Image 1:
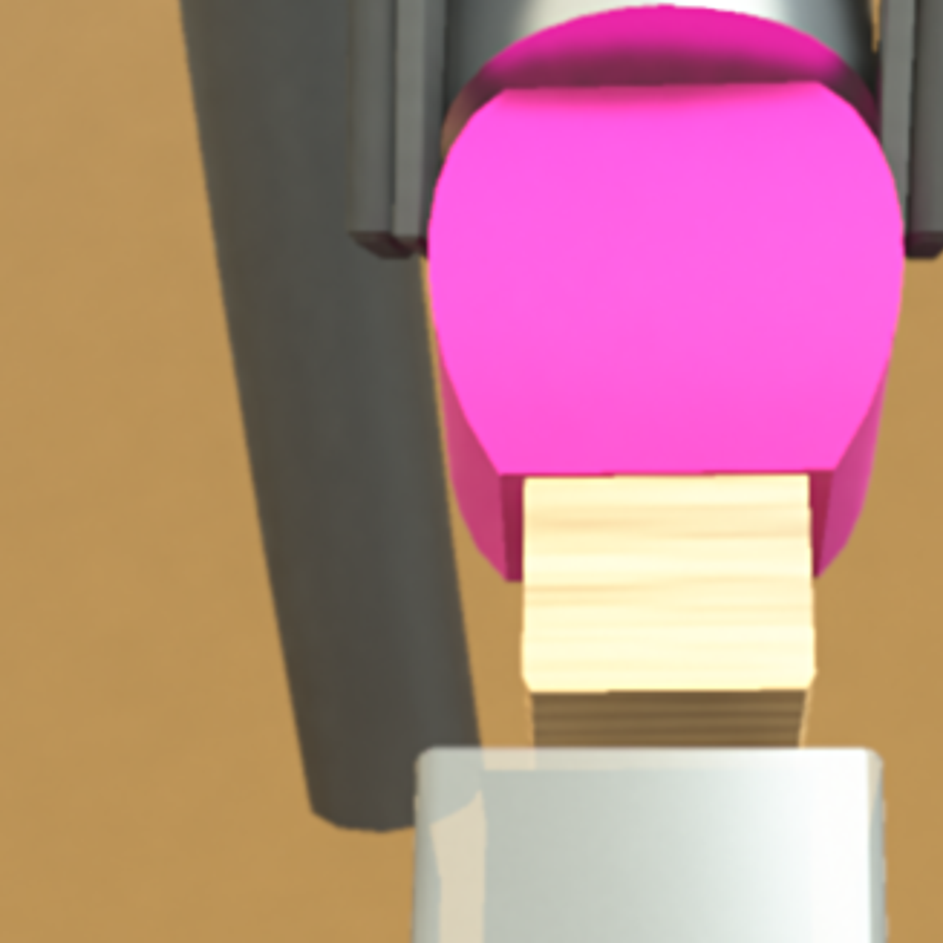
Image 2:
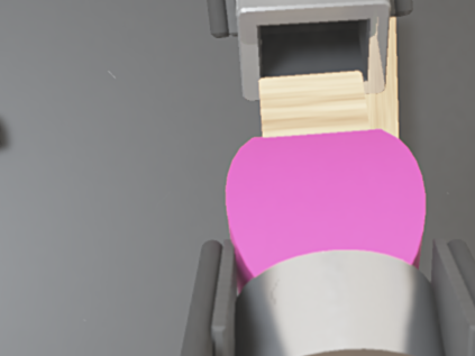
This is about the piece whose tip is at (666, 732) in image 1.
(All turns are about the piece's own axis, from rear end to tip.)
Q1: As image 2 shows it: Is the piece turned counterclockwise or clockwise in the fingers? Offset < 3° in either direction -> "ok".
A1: ok
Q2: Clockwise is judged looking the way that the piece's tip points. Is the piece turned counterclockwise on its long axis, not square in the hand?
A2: Yes
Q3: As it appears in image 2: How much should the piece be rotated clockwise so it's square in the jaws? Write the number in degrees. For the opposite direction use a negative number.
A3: 2.3
